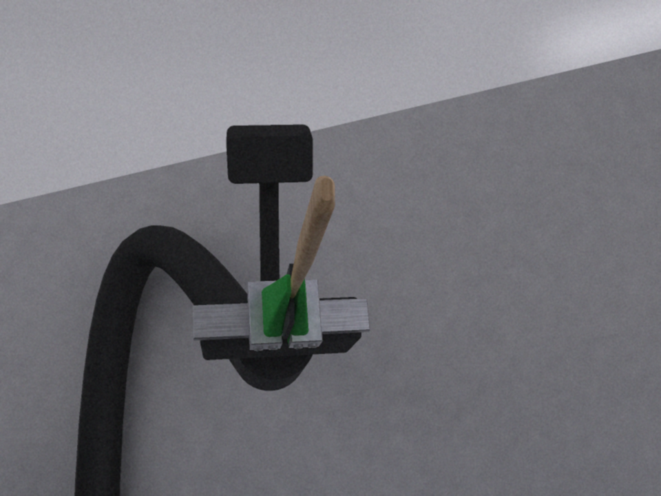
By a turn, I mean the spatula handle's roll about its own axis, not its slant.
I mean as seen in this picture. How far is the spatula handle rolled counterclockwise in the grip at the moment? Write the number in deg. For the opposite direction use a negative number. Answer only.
-4
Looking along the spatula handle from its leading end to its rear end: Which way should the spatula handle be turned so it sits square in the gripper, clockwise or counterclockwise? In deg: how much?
4 deg counterclockwise
